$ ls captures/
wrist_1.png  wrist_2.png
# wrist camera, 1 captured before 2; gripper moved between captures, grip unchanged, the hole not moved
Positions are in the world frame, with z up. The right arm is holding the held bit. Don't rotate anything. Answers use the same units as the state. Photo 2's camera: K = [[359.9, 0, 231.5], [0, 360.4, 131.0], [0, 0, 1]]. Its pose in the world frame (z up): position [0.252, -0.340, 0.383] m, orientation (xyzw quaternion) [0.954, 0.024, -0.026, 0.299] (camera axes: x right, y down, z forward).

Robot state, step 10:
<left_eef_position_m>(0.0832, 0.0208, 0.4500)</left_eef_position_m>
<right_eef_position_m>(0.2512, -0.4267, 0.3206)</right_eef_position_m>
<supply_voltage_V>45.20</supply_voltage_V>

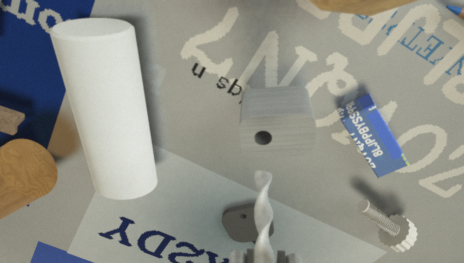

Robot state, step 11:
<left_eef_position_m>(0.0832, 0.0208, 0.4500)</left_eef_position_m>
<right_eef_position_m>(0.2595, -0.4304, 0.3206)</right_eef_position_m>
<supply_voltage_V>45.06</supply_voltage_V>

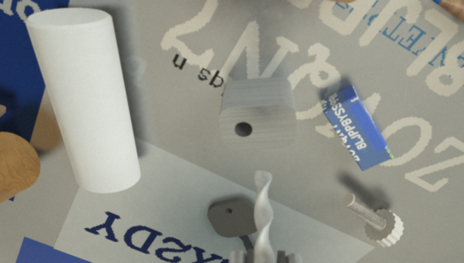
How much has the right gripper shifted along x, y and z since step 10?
(0.0083, -0.0037, 0.0000)

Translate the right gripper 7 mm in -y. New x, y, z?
(0.2595, -0.4374, 0.3206)
